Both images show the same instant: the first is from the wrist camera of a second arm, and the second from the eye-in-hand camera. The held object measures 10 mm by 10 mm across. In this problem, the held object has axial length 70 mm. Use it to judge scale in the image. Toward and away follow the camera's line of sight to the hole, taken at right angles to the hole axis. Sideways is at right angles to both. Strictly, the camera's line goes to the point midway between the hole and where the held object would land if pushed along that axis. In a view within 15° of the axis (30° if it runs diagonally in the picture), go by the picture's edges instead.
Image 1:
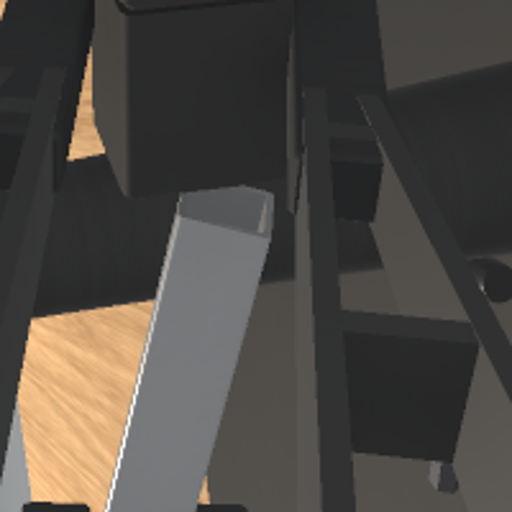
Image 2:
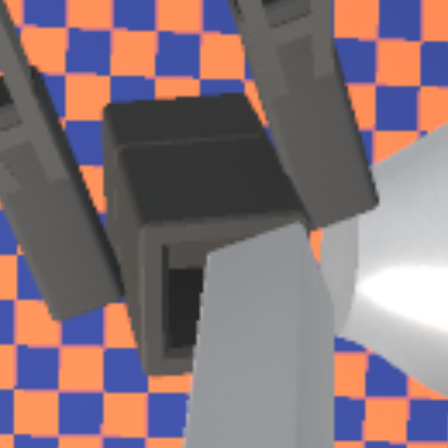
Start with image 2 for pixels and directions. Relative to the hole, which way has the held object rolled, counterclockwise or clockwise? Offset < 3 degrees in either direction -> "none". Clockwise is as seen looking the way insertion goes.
Counterclockwise
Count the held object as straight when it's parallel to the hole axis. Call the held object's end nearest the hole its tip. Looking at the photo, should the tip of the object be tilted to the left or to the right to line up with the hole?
To the left.
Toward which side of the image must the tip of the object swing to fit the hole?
Left
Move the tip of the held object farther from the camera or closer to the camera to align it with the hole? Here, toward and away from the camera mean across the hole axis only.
Farther
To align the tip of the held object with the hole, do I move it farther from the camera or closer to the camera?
Farther
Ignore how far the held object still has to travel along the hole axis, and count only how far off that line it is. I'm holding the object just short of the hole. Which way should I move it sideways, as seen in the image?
Left.
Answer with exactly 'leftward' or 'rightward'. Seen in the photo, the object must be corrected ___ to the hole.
leftward
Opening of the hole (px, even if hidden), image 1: (185, 149)
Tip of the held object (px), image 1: (227, 204)
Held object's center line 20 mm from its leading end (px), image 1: (188, 354)
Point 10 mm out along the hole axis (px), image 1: (184, 226)
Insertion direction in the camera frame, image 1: [-0.04, -0.91, -0.42]
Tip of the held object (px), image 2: (270, 281)
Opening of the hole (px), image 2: (225, 297)
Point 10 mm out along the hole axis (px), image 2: (242, 341)
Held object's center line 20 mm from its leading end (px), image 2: (264, 377)
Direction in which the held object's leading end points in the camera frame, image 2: [0.13, -0.55, 0.83]
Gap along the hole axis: 5.1 mm
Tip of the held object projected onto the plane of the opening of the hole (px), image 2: (261, 259)
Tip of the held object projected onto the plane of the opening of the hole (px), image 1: (228, 163)
